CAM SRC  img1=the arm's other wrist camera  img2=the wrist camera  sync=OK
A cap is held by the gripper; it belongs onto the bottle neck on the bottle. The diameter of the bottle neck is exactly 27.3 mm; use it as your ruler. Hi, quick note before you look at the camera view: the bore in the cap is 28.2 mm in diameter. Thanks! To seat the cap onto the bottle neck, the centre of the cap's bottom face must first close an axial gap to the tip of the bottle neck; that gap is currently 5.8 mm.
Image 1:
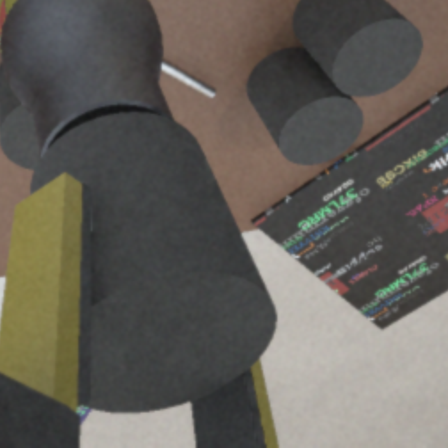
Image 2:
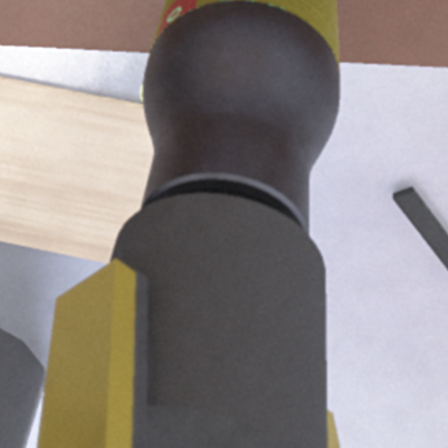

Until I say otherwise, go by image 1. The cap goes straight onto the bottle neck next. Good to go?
Yes. It's lined up and straight, so guide it straight on.
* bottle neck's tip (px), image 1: (112, 158)
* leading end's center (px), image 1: (118, 180)
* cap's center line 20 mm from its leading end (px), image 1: (145, 275)
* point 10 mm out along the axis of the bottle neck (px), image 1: (123, 198)
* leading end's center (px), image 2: (217, 267)
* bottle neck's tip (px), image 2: (221, 238)
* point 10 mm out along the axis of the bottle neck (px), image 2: (215, 289)
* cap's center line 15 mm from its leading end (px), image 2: (205, 354)
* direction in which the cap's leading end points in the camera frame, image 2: [0.18, -0.60, 0.78]
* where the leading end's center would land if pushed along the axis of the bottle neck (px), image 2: (221, 238)
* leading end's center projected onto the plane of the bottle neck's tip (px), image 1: (112, 158)

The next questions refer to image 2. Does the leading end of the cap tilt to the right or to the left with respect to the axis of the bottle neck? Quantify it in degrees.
0°

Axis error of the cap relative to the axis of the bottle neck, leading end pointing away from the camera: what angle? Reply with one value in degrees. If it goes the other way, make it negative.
0

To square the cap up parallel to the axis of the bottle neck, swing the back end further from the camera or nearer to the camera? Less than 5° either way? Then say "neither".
neither
